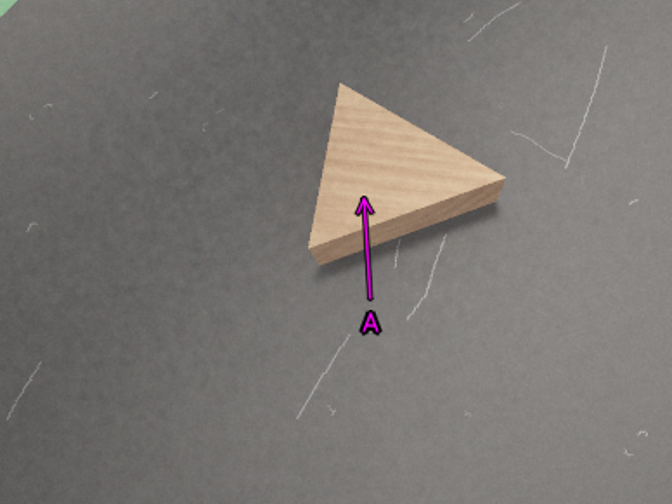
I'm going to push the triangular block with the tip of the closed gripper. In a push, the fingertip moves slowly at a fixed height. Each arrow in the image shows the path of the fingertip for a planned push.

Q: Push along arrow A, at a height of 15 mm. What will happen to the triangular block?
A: It slides, and turns clockwise by about 30° (seen from above).
